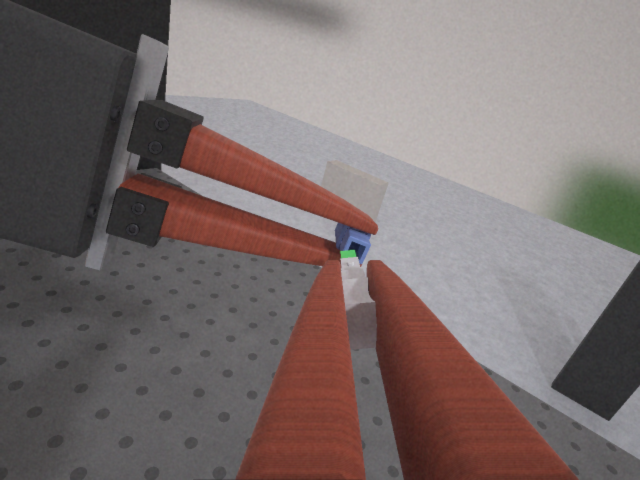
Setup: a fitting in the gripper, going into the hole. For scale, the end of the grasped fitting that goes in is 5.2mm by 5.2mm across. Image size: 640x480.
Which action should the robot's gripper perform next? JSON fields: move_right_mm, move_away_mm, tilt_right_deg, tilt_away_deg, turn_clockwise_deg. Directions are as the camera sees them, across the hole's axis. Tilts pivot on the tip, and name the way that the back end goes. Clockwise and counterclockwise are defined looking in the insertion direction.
{"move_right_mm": 3.4, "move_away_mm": 0.4, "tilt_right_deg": 0, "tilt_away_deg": 0, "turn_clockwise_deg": 28}

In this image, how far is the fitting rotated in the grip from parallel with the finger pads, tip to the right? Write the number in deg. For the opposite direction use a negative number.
0
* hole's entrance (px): (355, 250)
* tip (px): (348, 256)
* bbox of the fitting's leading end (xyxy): [340, 249, 355, 264]
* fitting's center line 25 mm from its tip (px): (352, 283)
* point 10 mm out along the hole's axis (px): (358, 259)
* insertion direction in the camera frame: [0.01, -0.28, 0.96]
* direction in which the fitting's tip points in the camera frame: [0.01, -0.28, 0.96]
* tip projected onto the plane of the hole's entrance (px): (347, 251)
